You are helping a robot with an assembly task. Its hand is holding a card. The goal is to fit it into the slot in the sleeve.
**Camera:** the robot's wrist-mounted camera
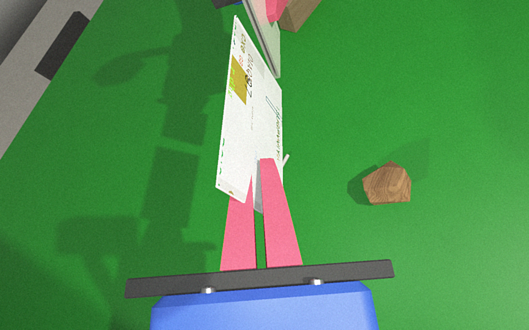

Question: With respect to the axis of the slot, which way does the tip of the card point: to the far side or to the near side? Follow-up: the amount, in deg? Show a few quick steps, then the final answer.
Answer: If it were straight, the card would be seen about 42° from end-on
It's seen about 41° from end-on
Its tail end leans 42 - 41 = 1° to the near side, so its tip points to the far side
=> 1 deg to the far side

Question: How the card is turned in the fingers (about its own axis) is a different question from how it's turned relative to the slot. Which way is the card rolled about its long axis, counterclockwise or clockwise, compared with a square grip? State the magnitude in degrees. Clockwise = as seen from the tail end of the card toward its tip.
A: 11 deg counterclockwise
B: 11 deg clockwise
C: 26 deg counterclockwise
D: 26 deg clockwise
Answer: C

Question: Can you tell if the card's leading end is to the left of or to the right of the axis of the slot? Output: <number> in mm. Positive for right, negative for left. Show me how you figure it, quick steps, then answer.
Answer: Tip at [261, 58], slot at [263, 43]
Gap along the axis ≈ 14.1 mm
Pushed straight in, it lands at [262, 40]
Its miss has a component of 1.6 px left
Scale that way ≈ 1.75 px/mm
Offset = 1.6 / 1.75 = 0.9 mm
=> -0.9

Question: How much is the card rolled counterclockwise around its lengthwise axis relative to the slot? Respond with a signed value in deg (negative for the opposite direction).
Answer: +8

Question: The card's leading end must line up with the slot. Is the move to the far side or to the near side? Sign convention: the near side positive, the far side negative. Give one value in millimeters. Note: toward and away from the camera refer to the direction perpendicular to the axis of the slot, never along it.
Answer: -2.4

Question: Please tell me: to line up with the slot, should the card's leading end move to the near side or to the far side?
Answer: far side

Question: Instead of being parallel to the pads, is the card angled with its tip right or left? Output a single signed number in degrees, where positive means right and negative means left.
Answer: +5
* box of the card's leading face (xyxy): [236, 17, 280, 88]
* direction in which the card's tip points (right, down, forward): [0.01, -0.89, 0.45]
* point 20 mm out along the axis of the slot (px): [262, 69]
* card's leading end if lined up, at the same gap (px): [263, 61]
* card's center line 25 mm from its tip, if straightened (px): [260, 94]
